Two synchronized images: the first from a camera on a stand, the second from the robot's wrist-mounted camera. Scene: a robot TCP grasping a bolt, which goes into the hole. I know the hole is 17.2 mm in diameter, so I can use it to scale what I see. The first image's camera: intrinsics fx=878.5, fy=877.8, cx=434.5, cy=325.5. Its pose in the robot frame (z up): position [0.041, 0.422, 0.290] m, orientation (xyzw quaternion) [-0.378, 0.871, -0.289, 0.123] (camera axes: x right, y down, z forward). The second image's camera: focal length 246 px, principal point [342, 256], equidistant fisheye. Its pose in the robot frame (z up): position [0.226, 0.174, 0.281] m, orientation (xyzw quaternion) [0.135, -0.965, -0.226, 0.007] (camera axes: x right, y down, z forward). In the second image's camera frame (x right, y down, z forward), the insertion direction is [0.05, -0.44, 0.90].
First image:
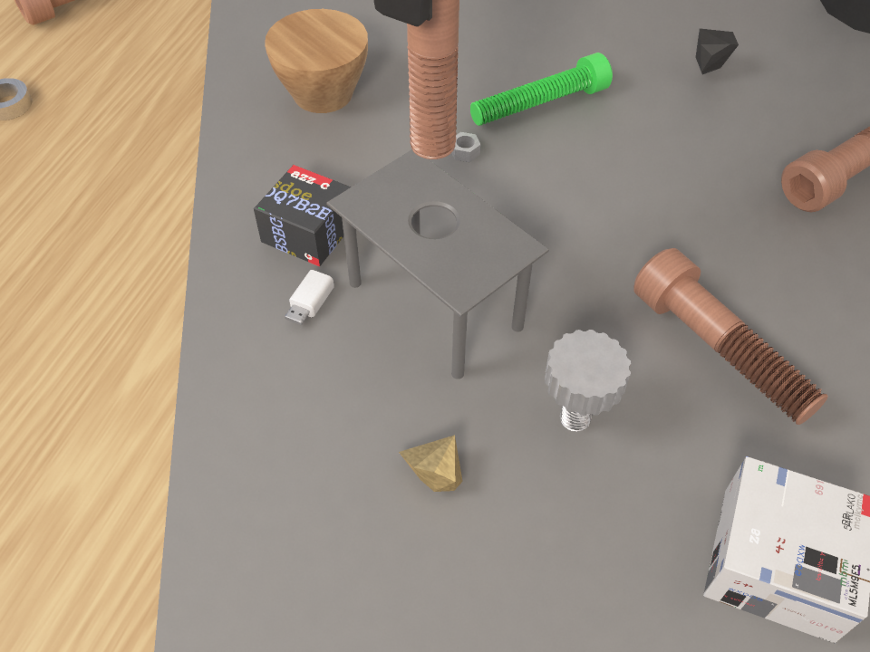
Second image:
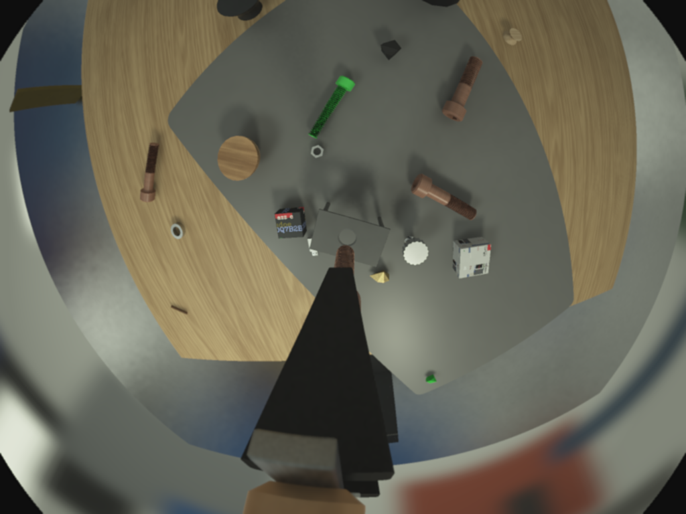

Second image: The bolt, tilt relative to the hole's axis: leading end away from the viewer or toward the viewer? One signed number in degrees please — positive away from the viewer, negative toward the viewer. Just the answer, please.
0
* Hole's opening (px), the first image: [434, 219]
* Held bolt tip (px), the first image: [433, 144]
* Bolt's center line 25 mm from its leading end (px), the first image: [433, 85]
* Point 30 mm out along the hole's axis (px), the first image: [434, 160]
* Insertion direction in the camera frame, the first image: [0.00, 0.60, 0.80]
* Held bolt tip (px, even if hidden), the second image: [345, 253]
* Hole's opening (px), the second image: [347, 237]
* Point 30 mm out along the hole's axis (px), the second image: [346, 249]
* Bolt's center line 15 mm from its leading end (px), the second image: [344, 260]
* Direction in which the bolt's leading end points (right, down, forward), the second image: [0.05, -0.44, 0.90]
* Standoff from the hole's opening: 36.8 mm
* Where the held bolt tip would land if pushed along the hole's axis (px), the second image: [346, 237]
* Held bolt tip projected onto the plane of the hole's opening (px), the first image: [432, 219]
